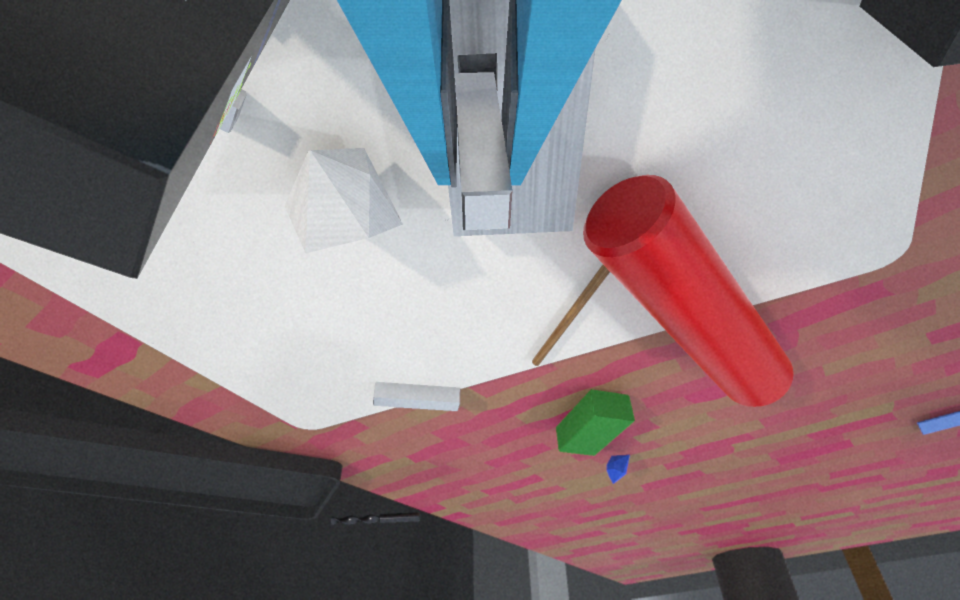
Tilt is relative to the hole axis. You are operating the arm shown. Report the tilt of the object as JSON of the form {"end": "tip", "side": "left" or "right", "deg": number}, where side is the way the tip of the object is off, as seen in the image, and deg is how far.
{"end": "tip", "side": "left", "deg": 2}
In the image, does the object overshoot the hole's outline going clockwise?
Yes.
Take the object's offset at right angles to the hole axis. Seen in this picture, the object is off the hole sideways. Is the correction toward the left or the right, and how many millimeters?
Toward the right, 1.0 mm
